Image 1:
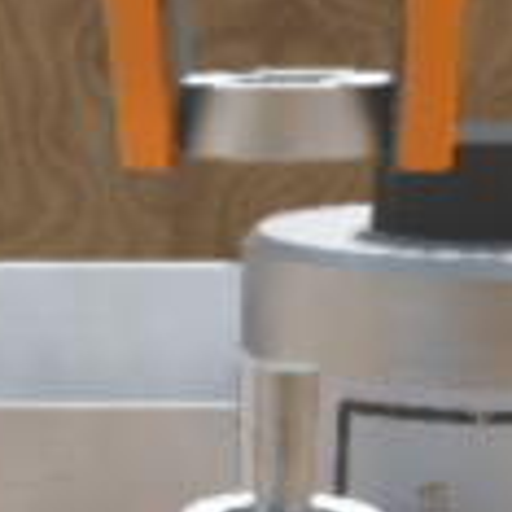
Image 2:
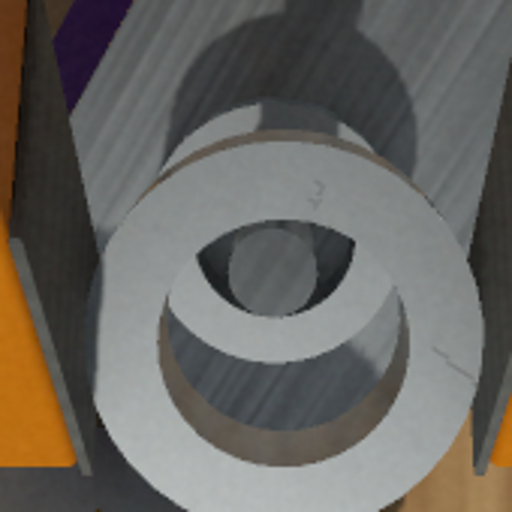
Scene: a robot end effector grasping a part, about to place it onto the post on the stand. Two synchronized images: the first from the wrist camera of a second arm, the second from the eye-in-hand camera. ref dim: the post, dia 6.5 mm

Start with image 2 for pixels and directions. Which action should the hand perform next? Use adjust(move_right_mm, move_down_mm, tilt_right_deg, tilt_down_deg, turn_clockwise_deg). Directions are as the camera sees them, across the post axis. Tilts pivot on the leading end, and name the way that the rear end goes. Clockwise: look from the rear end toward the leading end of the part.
adjust(-0.9, 1.5, 0, 0, 0)
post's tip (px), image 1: (287, 366)
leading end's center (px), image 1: (286, 150)
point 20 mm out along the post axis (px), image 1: (294, 174)
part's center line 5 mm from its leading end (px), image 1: (287, 100)
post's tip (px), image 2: (272, 273)
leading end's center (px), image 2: (283, 319)
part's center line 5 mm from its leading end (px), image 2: (283, 338)
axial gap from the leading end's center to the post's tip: 22.5 mm
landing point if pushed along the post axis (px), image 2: (284, 252)
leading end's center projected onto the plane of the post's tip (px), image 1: (278, 368)
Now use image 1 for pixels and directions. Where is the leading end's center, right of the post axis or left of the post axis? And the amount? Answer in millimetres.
left, 1.0 mm
